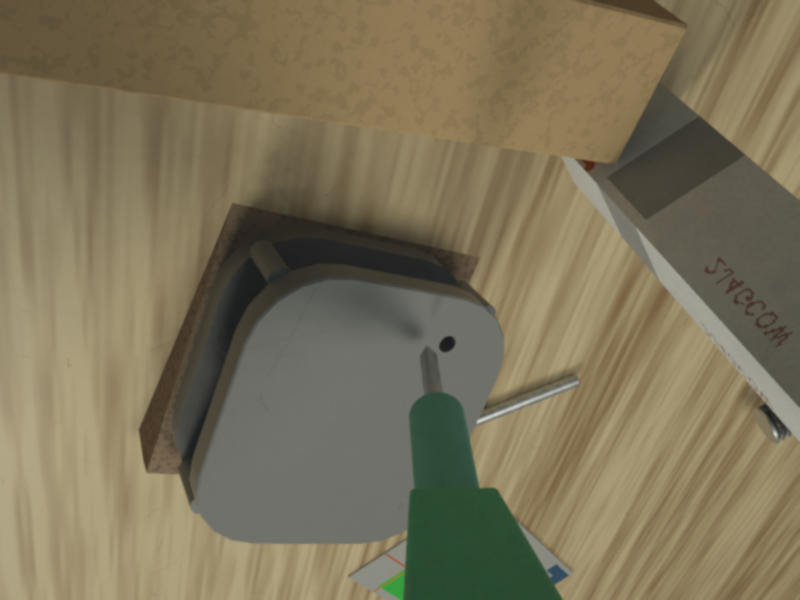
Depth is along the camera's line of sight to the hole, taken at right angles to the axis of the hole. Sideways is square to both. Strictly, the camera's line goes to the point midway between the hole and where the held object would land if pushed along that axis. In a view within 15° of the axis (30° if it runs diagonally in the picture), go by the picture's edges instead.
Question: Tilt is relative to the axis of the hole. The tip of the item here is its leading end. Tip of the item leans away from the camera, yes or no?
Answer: Yes
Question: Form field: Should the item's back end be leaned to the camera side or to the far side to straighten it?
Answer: The back end should be leaned 20° to the far side.
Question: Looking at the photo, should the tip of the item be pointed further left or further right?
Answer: It should be pointed further left.
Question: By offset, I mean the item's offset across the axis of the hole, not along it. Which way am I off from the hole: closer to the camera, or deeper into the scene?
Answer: Closer to the camera.
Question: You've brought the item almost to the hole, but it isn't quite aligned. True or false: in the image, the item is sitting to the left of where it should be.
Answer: True
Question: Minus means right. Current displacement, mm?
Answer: 3.6 mm
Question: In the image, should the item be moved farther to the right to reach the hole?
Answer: Yes
